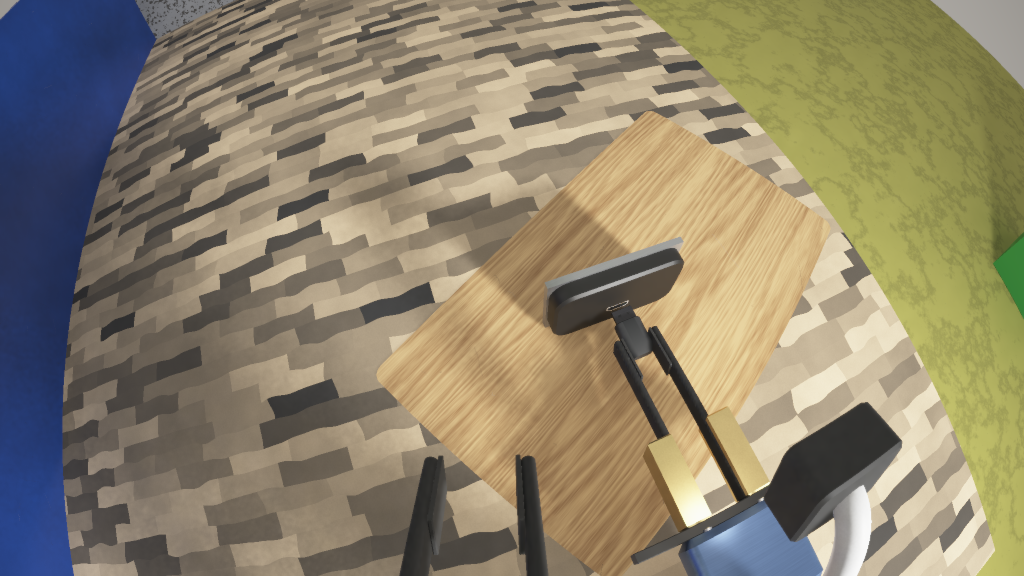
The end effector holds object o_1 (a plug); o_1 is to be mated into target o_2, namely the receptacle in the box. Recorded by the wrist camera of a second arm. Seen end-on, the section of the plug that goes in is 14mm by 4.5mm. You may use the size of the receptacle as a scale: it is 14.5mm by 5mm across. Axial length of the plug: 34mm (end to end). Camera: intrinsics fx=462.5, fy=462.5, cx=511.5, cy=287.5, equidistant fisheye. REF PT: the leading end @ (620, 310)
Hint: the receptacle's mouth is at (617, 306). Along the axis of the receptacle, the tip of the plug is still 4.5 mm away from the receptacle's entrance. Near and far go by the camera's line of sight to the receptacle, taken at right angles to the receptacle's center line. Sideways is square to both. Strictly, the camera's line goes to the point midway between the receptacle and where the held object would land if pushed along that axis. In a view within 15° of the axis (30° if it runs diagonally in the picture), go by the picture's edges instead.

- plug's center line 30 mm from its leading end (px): (640, 350)
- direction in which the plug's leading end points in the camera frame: [-0.34, -0.82, 0.45]
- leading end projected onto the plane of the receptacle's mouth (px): (617, 304)
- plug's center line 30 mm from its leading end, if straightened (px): (640, 350)
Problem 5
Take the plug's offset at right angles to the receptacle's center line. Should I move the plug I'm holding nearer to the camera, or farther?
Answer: I should move it farther.
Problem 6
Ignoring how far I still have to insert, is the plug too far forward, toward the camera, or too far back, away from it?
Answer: It's too far forward.
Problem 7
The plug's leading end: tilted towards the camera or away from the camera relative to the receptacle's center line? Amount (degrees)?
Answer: 0°
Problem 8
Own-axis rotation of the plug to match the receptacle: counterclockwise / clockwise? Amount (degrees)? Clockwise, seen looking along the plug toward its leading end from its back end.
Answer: clockwise, 2°
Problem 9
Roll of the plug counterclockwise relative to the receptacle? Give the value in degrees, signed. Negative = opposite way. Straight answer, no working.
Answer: 2
